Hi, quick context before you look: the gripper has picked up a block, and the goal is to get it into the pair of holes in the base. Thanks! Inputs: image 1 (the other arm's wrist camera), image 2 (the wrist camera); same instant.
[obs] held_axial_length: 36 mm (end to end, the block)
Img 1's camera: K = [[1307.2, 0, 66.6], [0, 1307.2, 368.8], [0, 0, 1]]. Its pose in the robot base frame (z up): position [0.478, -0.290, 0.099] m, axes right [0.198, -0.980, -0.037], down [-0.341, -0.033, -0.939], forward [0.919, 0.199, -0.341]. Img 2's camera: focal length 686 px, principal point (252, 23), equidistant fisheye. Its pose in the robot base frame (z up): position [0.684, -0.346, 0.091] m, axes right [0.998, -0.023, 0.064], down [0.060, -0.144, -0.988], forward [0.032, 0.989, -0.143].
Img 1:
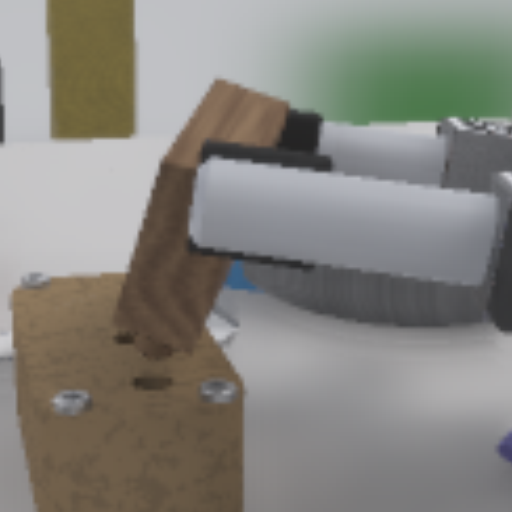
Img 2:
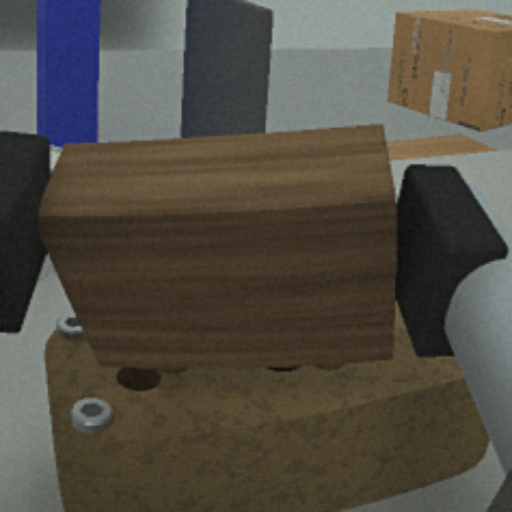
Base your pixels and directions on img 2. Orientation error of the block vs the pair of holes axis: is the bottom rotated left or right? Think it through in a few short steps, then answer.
Bottom at (251, 357)
30 mm back along its center line: (219, 209)
If it were straight, that would be at (266, 168)
The difference has a component of 43.7 px left
At about 8.17 px/mm, that's 43.7 / 8.17 = 5.3 mm
Its back end leans asin(5.3 / 30) = 10° that way, so its bottom points right
Answer: Right
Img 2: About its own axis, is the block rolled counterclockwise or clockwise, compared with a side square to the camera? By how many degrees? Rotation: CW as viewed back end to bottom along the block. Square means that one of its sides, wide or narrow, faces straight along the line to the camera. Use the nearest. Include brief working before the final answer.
Across its bottom, its midline runs from (154, 357) to (352, 352)
Square to the camera, that would run from (153, 375) to (348, 335)
So it's rolled about 13° clockwise
Answer: Clockwise, 13°
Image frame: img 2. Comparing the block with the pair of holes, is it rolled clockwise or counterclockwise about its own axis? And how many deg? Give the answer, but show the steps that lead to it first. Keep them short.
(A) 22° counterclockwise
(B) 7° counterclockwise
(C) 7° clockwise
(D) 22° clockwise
Across its bottom, its midline runs from (154, 357) to (352, 352)
Matched to the pair of holes, that would run from (155, 388) to (343, 323)
So it's rolled about 22° clockwise
Answer: D
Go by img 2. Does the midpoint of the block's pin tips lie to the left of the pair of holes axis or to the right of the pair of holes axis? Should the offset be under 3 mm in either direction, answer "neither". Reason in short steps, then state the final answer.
Bottom at (251, 357), pair of holes at (212, 369)
Gap along the axis ≈ 5.5 mm
Pushed straight in, it lands at (249, 386)
Its miss has a component of 38.1 px right
Scale that way ≈ 6.65 px/mm
Offset = 38.1 / 6.65 = 5.7 mm
Answer: Right
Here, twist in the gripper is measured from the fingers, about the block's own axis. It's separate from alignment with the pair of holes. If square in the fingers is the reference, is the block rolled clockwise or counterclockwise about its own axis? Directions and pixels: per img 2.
Clockwise
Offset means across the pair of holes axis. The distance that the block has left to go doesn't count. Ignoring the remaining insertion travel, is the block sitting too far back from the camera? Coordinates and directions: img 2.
No.
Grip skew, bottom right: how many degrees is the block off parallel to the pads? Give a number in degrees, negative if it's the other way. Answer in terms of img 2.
+14
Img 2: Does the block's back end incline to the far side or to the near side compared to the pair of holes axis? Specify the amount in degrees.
Near side, 19°
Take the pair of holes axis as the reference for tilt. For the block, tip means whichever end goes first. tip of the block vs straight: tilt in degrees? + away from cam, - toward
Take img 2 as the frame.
+19°
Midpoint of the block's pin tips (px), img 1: (168, 318)
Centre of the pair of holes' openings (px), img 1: (141, 359)
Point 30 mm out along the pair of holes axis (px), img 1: (138, 184)
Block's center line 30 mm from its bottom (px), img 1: (220, 163)
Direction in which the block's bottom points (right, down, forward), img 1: [-0.23, 0.80, 0.55]
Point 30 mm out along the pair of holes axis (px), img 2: (221, 193)
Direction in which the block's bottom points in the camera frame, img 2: [0.12, 0.89, 0.45]
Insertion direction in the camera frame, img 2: [-0.06, 0.99, 0.14]
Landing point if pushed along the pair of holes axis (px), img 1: (168, 349)
